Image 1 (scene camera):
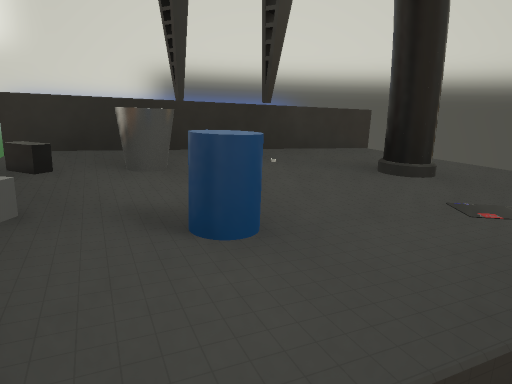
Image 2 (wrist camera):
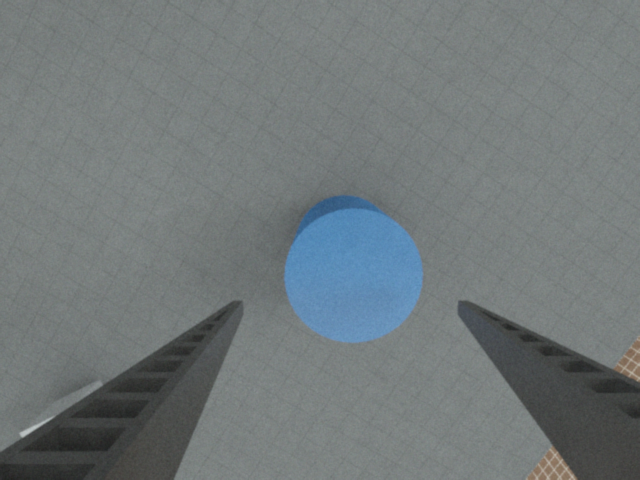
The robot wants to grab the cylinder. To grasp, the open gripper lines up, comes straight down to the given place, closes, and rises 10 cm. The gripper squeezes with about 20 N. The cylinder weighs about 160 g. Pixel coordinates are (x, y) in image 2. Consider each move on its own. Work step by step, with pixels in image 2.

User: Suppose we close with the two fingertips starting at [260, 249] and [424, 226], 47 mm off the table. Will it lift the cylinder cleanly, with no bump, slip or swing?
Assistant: Way in: clear.
The fingers overlap it by 27 mm from their tips.
Width at the pads: 52 mm
Once gripped, the pads press on it about 20° from head-on.
Weight: about 160 g
Center of mass: [348, 257], 12 mm horizontally from the middle of where it's gripped
The pads can hold that.
Answer: Yes.

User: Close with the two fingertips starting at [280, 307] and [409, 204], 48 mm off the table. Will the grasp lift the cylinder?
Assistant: Way in: clear.
The fingers overlap it by 26 mm from their tips.
Width at the pads: 54 mm
Once gripped, the pads press on it head-on.
Weight: about 160 g
Center of mass: [348, 257], 4 mm horizontally from the middle of where it's gripped
The pads can hold that.
Answer: Yes
